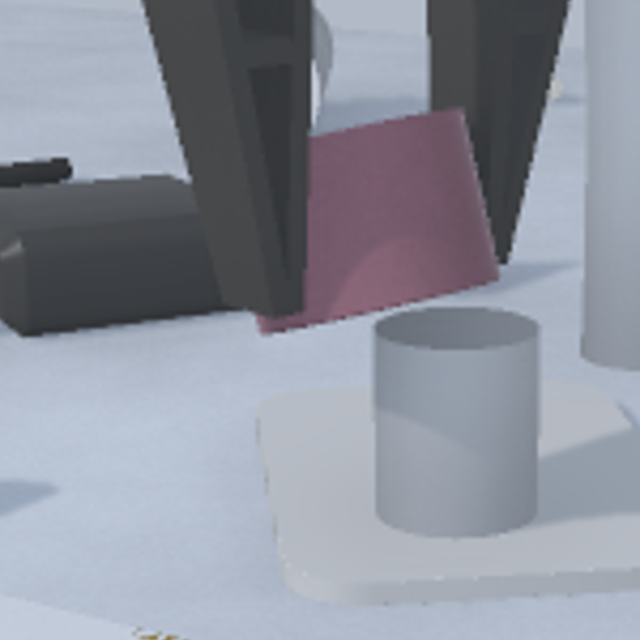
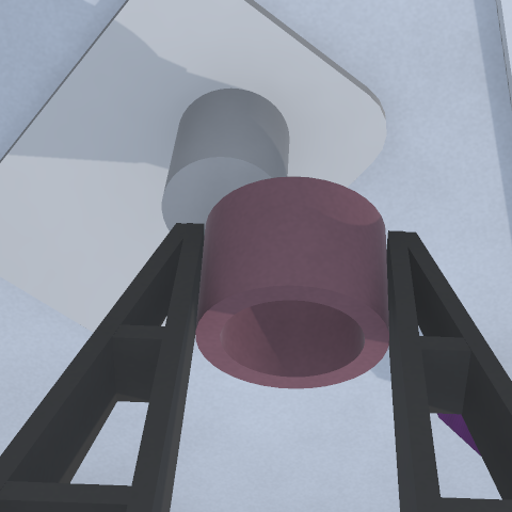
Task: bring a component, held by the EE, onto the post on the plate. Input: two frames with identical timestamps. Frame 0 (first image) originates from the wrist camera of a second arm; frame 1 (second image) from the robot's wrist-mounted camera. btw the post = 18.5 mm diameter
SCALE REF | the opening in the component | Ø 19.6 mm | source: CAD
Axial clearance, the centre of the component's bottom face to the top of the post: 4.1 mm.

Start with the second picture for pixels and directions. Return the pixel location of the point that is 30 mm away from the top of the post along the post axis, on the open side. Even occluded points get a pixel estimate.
(205, 341)

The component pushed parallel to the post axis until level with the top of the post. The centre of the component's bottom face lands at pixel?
(296, 217)

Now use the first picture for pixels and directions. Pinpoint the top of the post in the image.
(456, 327)

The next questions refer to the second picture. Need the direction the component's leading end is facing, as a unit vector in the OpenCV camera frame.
[0.02, -0.78, 0.63]

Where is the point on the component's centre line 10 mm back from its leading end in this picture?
(293, 290)

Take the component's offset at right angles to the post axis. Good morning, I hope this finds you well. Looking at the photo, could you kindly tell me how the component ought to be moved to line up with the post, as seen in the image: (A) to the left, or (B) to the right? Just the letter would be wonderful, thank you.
A

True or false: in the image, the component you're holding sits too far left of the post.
False

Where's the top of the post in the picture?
(223, 210)

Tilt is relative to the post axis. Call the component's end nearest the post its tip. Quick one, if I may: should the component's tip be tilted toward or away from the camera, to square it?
Away

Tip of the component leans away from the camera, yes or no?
No

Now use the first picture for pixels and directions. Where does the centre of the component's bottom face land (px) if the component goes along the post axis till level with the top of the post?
(381, 344)

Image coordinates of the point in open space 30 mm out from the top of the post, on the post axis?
(457, 53)

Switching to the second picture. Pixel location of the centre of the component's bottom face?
(295, 233)

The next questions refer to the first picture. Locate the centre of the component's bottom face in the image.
(380, 307)

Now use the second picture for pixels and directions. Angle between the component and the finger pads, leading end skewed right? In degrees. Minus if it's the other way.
0

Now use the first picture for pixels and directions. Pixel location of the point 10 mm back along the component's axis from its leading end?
(359, 215)

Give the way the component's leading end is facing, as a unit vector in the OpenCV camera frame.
[0.22, 0.97, 0.09]
